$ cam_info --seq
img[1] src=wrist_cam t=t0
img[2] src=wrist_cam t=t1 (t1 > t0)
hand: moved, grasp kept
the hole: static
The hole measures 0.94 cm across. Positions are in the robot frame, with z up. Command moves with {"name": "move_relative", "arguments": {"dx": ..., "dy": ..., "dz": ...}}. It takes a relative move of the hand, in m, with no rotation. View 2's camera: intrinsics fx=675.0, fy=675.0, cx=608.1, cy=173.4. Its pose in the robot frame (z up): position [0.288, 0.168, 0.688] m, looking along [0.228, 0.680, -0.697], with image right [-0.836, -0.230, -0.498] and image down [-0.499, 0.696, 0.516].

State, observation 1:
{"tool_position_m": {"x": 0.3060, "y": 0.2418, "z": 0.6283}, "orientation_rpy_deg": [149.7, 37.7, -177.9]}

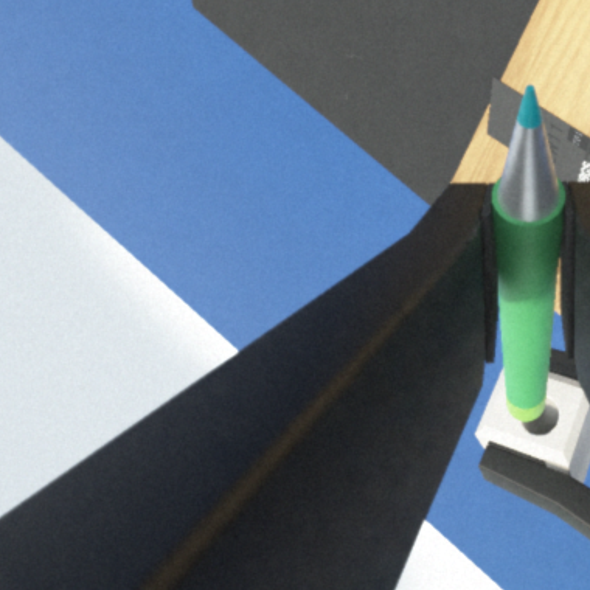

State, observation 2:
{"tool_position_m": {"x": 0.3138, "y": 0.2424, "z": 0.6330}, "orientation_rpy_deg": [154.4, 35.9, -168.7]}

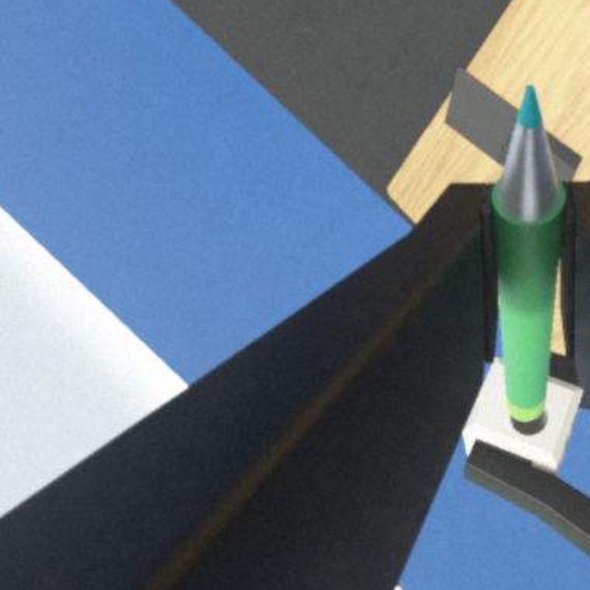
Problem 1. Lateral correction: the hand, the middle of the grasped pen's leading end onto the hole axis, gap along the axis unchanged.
{"name": "move_relative", "arguments": {"dx": 0.0005, "dy": -0.0006, "dz": -0.0028}}
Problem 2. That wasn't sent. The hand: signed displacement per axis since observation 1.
{"x": 0.0078, "y": 0.0006, "z": 0.0047}
